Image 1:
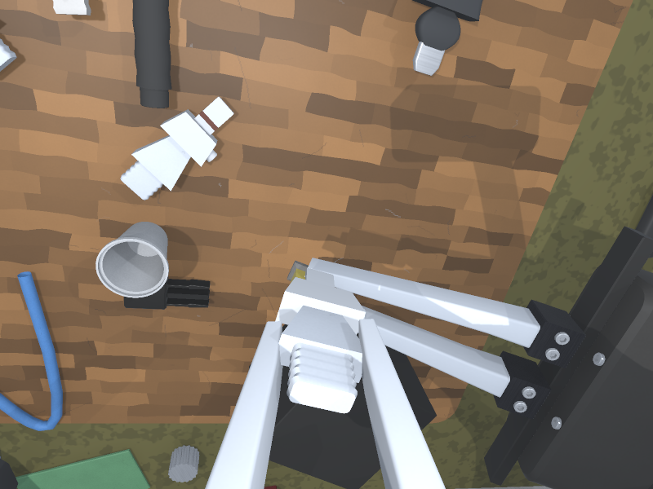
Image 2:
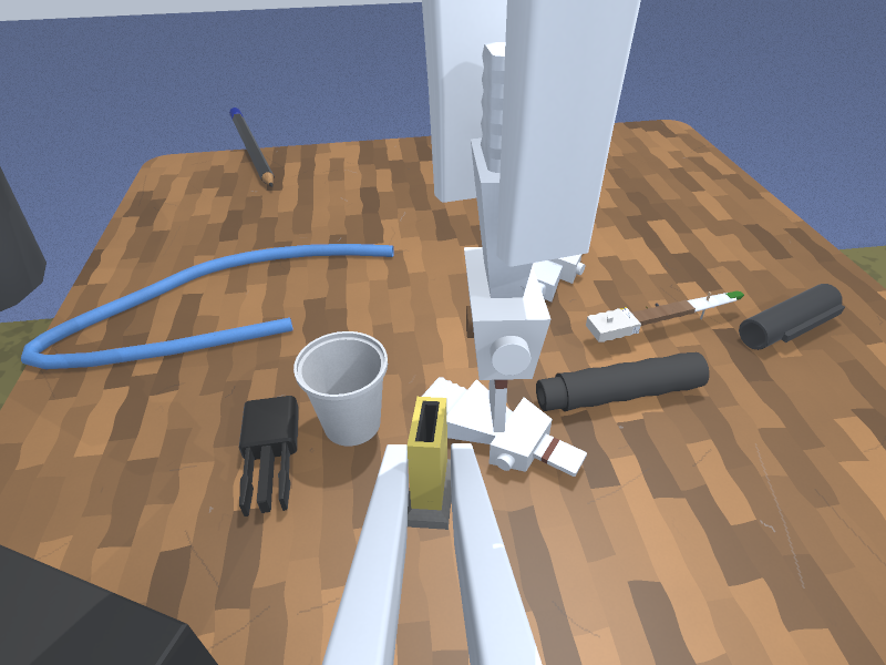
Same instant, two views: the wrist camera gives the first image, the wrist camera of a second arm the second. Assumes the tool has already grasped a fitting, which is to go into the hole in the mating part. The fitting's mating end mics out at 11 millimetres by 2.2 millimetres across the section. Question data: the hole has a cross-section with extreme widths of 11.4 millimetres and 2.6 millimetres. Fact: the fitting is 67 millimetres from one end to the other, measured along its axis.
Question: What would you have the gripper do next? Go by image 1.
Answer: Turn the fitting 6° clockwise, as seen from its tail end. Move the fitting 4.2 mm to the left and 13.4 mm further from the camera. Then guide it straight in.
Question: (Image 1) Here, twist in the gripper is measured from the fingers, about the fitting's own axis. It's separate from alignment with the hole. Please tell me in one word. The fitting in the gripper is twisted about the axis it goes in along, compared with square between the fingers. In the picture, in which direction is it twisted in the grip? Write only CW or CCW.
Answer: CW
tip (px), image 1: [319, 273]
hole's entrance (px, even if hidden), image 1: [308, 300]
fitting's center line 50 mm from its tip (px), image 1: [321, 353]
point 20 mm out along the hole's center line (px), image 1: [308, 329]
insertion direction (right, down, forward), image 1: [-0.03, -0.40, 0.92]
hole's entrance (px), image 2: [427, 420]
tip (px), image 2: [496, 414]
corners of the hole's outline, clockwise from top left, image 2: [424, 402], [436, 403], [431, 440], [418, 439]
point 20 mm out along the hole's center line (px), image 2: [424, 339]
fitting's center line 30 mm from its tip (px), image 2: [502, 284]
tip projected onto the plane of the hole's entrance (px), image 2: [496, 419]
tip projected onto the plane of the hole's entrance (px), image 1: [319, 272]
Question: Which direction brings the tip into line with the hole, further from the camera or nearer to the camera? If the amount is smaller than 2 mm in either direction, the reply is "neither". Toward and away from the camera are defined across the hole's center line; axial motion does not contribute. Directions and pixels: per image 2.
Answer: neither
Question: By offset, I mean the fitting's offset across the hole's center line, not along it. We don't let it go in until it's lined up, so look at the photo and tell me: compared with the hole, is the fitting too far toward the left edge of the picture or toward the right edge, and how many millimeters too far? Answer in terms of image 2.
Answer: Toward the right edge, 14.0 mm
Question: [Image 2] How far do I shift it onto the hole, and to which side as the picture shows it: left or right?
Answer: 14.0 mm to the left
